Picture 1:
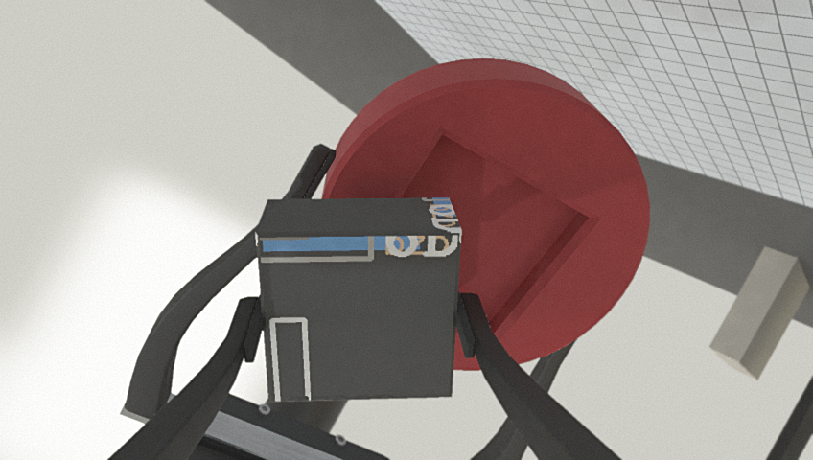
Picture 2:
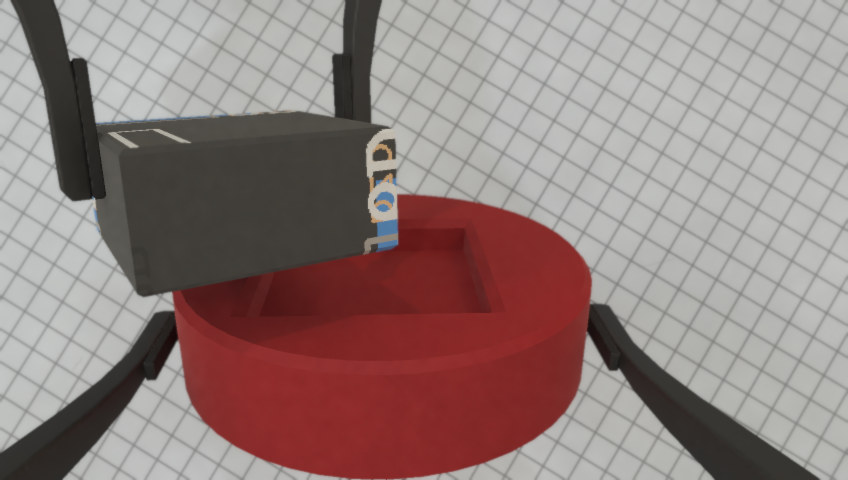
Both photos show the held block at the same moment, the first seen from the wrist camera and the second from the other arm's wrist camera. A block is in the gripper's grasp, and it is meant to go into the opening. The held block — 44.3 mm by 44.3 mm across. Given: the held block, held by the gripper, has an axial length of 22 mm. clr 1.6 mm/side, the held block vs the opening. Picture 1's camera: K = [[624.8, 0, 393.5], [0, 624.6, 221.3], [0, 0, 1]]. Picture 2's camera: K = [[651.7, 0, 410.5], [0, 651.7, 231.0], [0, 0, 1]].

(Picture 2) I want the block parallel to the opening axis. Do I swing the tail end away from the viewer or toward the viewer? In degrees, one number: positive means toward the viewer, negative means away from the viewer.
6

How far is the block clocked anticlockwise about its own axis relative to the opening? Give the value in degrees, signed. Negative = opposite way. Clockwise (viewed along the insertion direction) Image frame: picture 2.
30

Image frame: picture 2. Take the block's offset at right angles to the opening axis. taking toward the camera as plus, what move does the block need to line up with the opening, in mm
-13 mm

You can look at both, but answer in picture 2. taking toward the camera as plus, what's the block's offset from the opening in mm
+13 mm
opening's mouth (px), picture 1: (469,248)
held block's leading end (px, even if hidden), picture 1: (359,277)
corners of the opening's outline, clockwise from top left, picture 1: (442,137), (591,220), (491,342), (352,275)
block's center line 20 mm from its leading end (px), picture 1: (360,317)
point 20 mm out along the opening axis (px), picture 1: (479,289)
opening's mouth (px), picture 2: (371,259)
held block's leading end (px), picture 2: (239,241)
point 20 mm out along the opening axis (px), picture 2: (369,172)
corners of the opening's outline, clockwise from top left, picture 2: (279,222), (464,220), (494,307), (243,311)
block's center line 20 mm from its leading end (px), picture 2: (229,136)
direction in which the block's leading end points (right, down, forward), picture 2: [0.02, 0.96, 0.27]
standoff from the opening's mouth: 11 mm
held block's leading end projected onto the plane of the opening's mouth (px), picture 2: (244,294)
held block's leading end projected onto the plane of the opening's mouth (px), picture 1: (361,254)
